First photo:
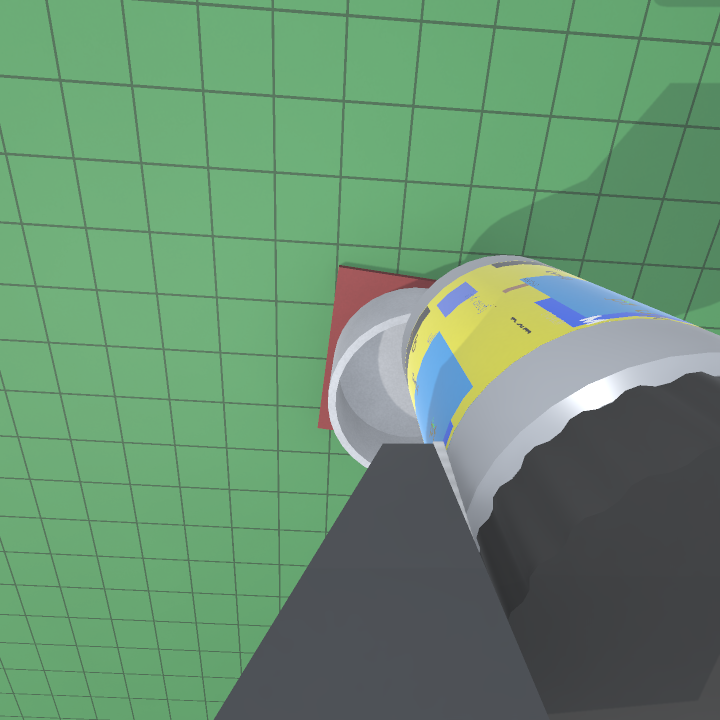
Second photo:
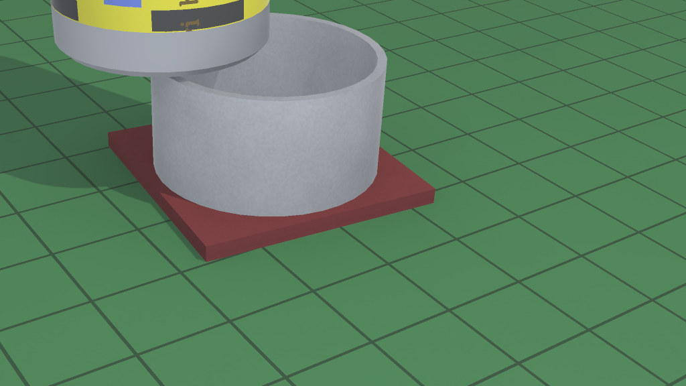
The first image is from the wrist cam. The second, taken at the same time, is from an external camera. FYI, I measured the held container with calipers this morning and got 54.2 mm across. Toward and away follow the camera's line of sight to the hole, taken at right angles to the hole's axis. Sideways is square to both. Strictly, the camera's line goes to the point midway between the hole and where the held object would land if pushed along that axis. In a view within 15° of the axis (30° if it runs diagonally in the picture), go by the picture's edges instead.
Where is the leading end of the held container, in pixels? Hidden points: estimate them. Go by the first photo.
(491, 346)
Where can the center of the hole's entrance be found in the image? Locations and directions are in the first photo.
(423, 404)
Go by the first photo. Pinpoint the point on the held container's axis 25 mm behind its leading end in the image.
(521, 381)
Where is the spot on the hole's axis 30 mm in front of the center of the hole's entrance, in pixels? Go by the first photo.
(438, 459)
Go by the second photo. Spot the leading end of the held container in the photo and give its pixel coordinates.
(163, 40)
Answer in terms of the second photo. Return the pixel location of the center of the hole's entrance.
(269, 52)
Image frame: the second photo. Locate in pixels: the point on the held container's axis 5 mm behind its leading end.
(162, 21)
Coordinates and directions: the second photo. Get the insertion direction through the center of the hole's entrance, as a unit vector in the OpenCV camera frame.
[-0.06, 0.87, 0.49]
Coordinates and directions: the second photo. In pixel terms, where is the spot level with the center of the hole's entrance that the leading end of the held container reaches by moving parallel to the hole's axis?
(163, 43)
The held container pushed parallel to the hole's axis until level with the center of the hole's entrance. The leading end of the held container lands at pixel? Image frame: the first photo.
(490, 345)
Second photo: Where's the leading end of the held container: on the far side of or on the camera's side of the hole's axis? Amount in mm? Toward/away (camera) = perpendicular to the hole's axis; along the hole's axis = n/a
4.9 mm to the far side
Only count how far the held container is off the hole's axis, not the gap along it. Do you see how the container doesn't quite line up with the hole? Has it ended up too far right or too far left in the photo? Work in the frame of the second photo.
It's ended up too far left.
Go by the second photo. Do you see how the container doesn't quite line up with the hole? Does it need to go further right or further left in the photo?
It needs to go further right.
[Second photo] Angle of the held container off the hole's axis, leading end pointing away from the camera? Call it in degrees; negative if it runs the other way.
-0.9
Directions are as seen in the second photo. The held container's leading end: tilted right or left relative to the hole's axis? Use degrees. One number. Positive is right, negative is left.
1.2
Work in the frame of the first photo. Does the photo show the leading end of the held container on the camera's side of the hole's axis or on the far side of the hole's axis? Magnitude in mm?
8.7 mm to the camera's side
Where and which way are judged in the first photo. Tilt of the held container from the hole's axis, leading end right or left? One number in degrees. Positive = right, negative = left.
-1.5
